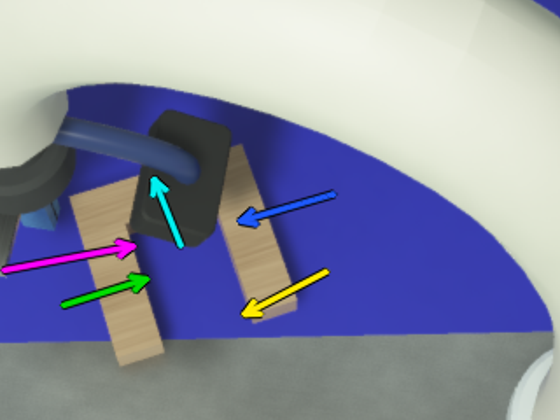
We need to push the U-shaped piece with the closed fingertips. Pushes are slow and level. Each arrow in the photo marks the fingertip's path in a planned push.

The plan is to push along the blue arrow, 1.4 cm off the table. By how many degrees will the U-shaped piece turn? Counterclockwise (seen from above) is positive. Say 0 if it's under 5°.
0
